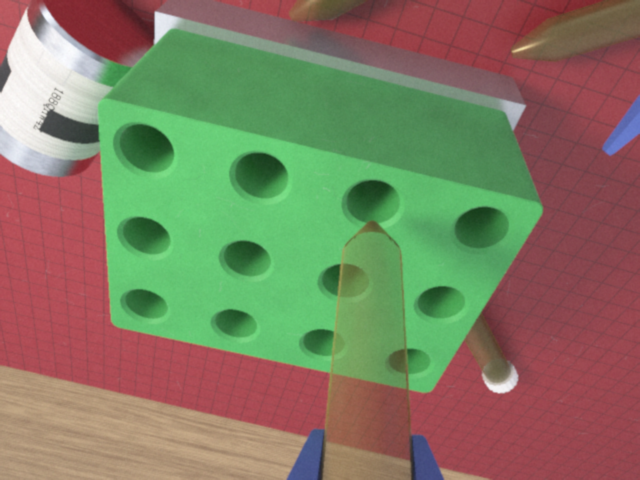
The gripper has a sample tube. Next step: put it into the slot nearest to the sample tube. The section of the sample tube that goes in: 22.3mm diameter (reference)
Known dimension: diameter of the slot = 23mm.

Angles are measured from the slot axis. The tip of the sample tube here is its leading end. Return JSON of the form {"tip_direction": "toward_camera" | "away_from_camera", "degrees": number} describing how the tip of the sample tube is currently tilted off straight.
{"tip_direction": "away_from_camera", "degrees": 4}
